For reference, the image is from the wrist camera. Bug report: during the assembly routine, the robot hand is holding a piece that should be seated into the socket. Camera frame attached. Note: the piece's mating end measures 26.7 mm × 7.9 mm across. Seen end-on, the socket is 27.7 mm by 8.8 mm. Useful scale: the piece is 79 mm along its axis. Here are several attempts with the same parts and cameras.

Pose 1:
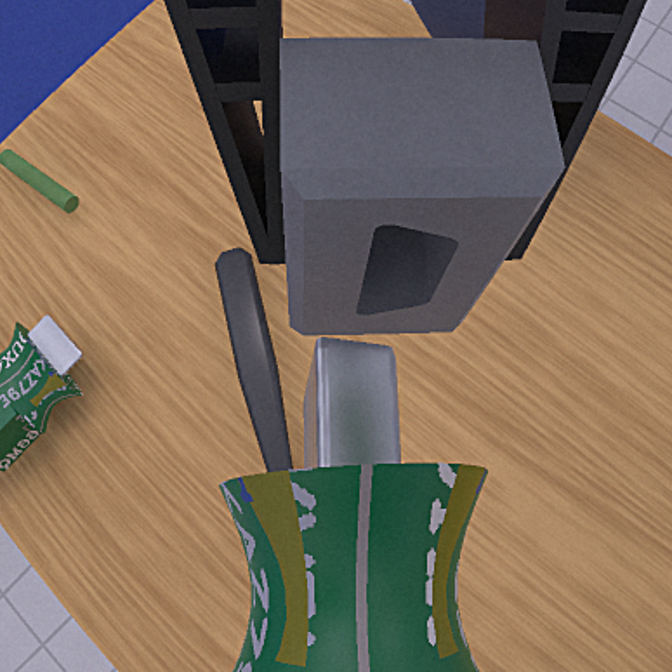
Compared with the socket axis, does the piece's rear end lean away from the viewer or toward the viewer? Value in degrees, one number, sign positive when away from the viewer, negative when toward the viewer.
0
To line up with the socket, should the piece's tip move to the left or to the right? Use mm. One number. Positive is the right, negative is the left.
7
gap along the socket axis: 10 mm

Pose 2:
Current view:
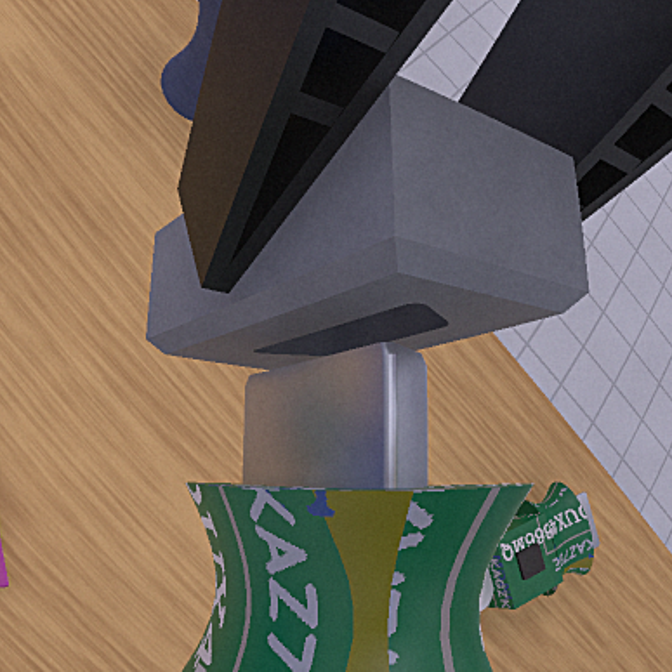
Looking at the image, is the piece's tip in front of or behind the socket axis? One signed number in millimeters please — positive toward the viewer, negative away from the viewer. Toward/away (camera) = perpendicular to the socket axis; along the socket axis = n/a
1
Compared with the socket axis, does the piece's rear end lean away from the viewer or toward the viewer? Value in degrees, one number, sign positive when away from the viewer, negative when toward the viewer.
2
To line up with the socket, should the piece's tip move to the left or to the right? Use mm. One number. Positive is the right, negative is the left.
2
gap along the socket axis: 3 mm

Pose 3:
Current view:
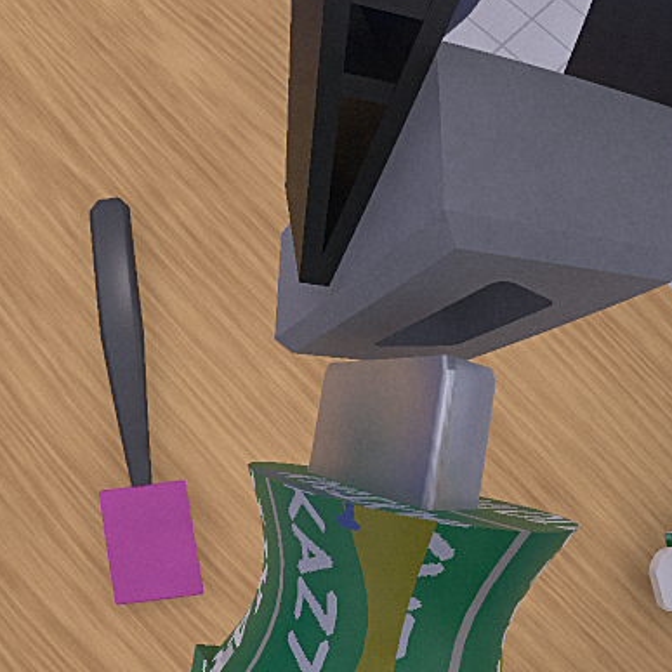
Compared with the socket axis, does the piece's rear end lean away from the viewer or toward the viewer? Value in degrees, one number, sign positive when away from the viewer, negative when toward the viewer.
5
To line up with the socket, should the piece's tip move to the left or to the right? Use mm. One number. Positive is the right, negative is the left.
5
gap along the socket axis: 4 mm

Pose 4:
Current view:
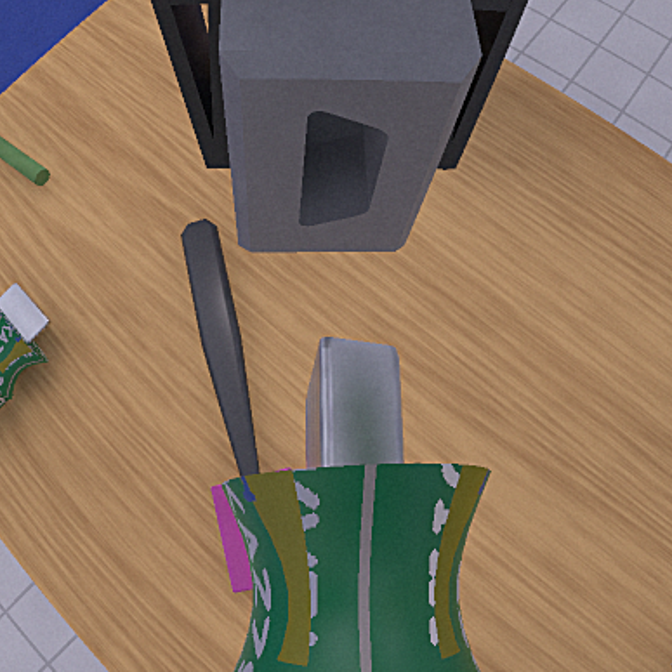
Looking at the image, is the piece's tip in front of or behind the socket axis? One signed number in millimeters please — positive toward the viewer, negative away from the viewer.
0
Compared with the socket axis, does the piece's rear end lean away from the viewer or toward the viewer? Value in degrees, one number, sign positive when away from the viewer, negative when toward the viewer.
0
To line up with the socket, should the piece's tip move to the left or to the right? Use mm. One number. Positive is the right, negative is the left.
0
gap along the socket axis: 23 mm

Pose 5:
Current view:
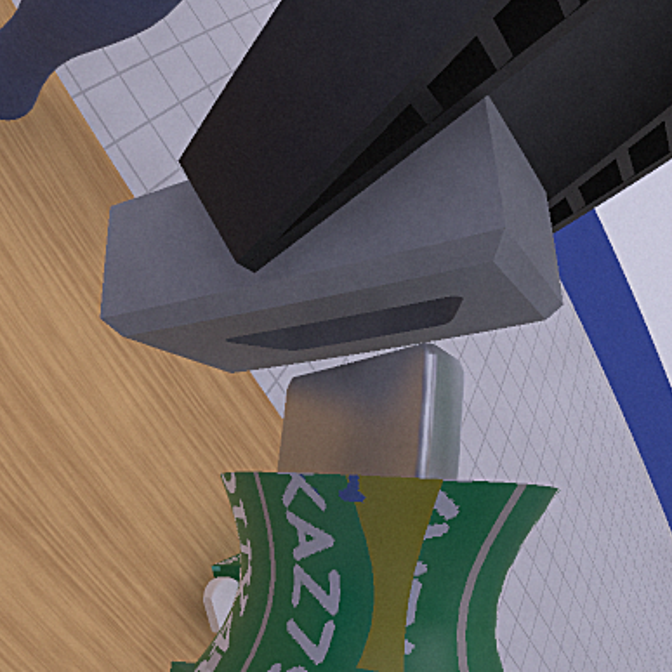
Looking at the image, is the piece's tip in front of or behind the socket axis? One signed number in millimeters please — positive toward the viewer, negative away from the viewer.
1
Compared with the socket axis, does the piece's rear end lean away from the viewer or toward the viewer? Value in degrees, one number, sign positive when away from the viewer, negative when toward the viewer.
1
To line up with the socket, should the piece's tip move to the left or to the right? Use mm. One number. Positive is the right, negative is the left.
-3
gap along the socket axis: 5 mm

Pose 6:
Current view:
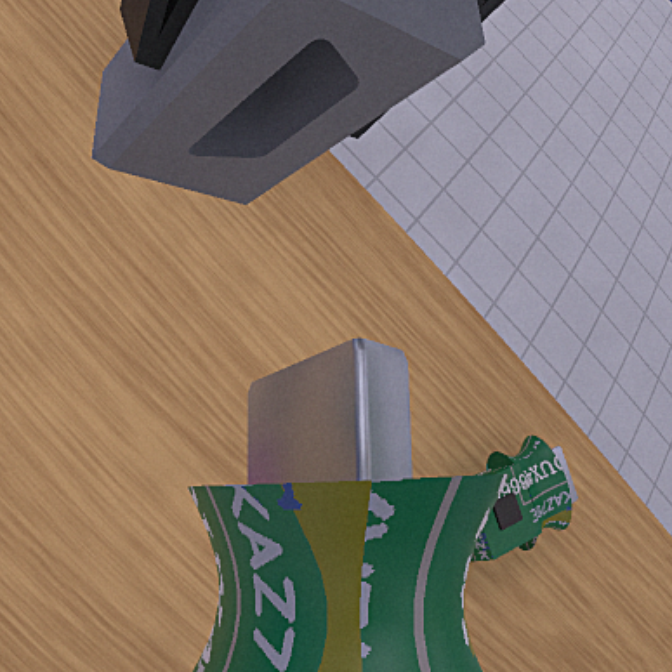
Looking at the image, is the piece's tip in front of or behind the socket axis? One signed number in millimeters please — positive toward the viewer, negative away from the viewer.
-4
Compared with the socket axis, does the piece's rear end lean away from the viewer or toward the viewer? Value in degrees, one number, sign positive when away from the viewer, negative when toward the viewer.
1
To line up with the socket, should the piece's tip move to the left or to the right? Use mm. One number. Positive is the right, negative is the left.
-5
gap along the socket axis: 28 mm

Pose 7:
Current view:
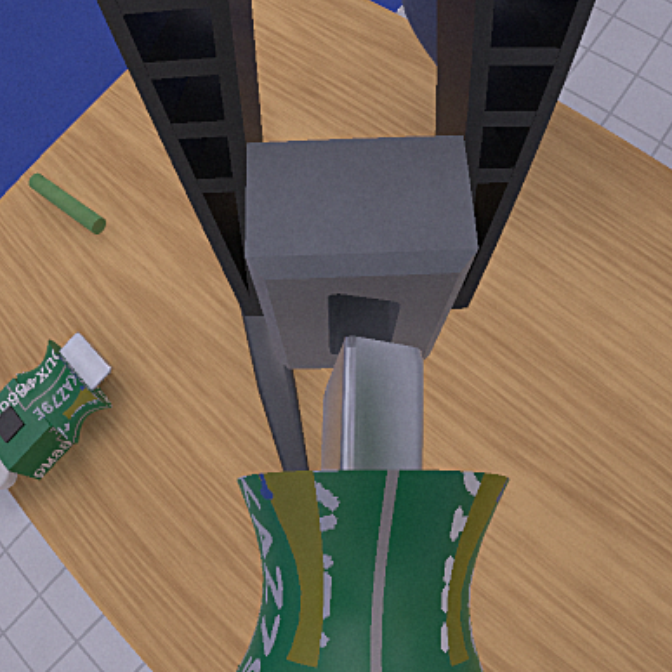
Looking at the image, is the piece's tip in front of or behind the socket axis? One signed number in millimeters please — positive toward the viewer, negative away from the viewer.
18
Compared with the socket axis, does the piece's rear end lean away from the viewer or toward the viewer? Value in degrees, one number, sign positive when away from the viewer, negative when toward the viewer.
1
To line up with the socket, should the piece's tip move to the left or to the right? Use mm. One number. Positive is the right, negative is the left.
-1
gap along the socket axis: 10 mm
